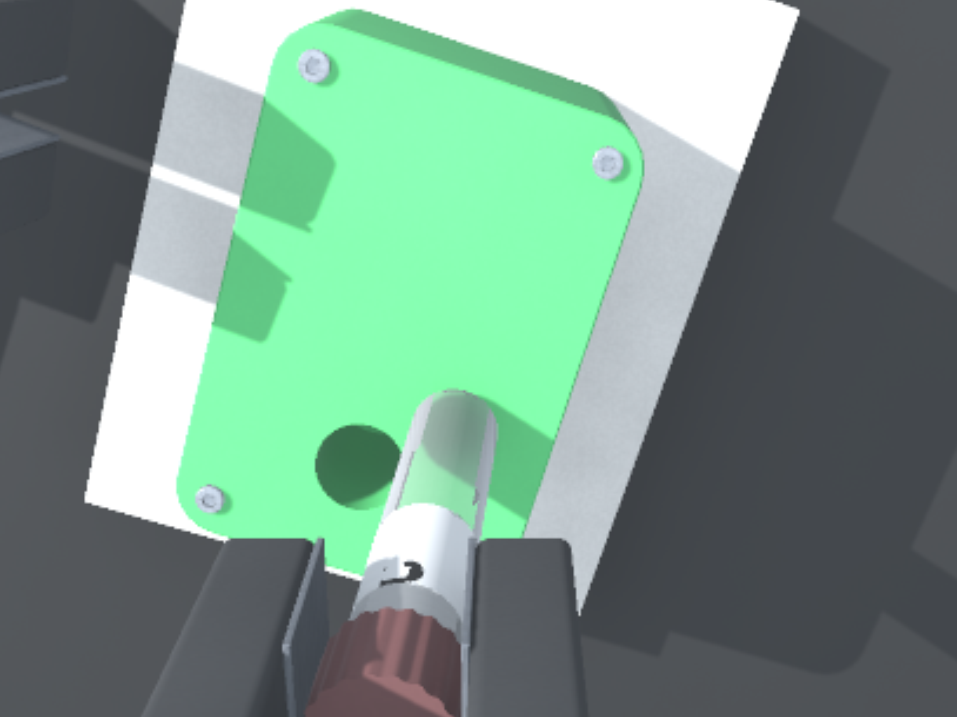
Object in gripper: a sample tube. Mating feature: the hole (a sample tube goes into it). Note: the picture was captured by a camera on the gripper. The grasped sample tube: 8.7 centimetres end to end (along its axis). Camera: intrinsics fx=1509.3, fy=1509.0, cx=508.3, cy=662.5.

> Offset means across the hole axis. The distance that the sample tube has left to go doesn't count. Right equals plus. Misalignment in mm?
12.4 mm
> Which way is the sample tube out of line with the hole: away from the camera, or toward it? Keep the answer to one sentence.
It is out of line toward the camera.
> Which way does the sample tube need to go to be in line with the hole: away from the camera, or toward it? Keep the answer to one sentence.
It needs to go away from the camera.
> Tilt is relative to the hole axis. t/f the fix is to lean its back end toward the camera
true
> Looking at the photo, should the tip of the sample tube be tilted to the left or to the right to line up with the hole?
To the left.
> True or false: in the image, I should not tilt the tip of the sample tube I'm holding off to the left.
False
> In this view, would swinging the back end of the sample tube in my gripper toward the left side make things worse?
Yes
